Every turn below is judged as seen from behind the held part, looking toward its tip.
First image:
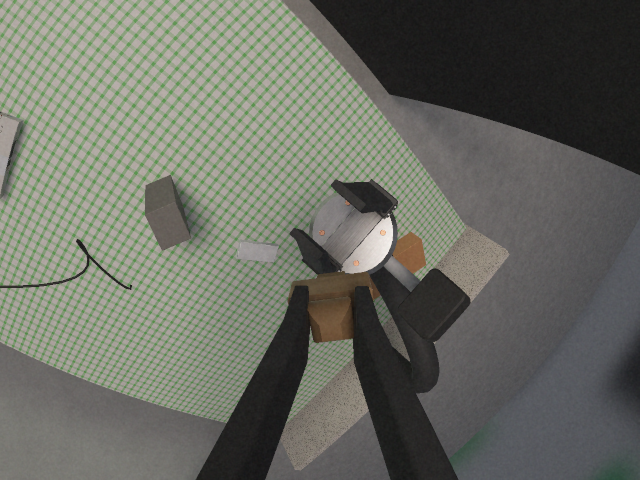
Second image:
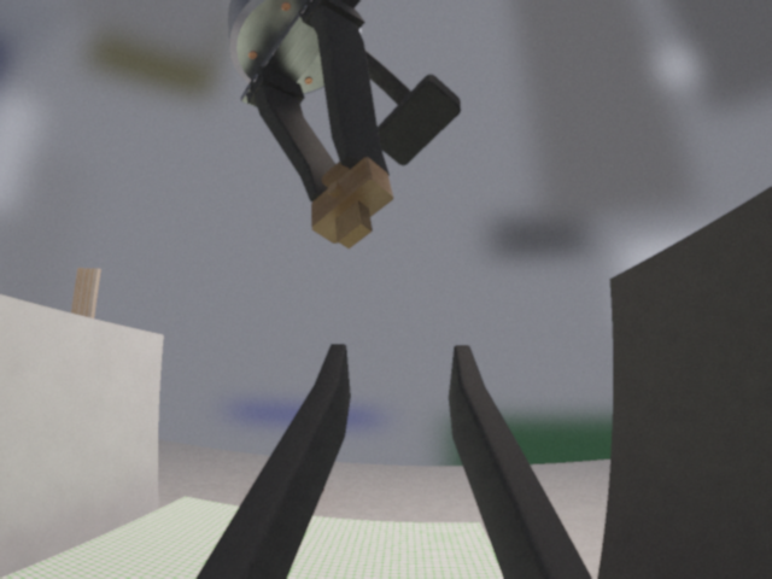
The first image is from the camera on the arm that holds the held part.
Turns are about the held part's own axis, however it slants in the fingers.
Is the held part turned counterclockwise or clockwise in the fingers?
Counterclockwise

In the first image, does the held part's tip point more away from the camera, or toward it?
Away
